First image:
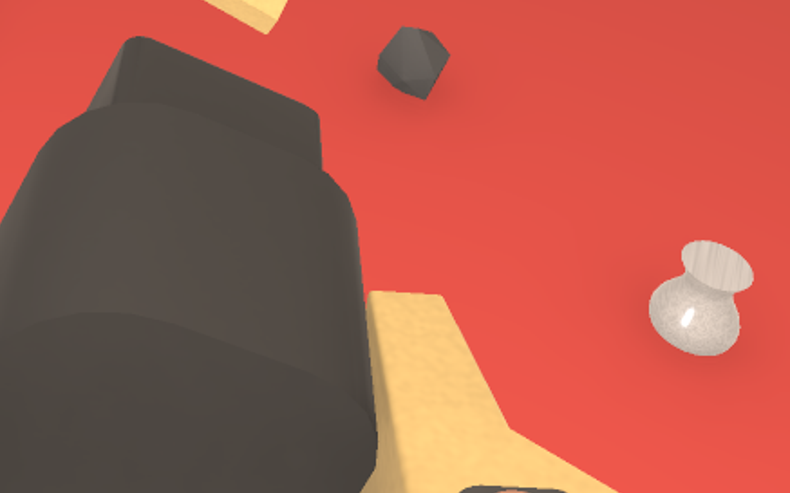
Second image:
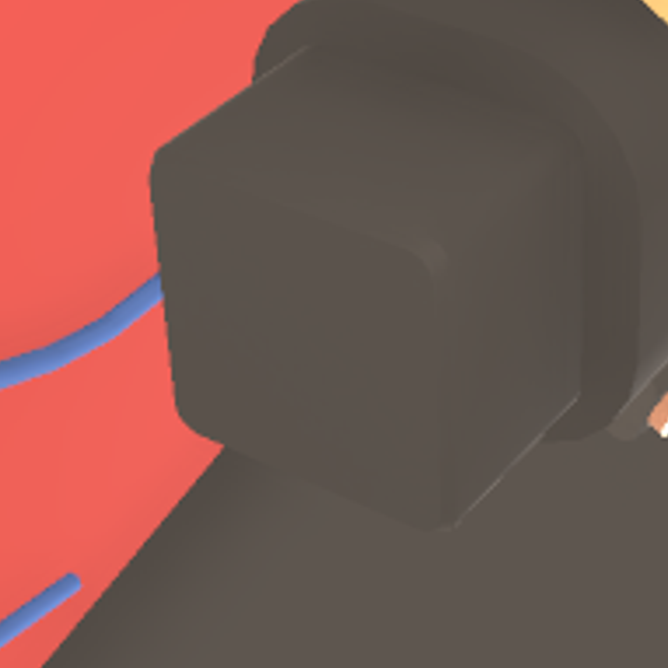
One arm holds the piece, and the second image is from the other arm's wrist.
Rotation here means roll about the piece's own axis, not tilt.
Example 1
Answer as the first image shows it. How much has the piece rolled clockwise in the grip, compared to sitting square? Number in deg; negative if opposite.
22
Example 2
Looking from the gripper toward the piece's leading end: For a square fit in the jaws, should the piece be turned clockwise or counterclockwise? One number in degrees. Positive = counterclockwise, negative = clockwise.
22
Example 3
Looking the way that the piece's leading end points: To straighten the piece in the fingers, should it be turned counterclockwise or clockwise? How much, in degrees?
22° counterclockwise
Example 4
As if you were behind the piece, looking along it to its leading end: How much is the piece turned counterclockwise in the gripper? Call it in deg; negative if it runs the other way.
-22
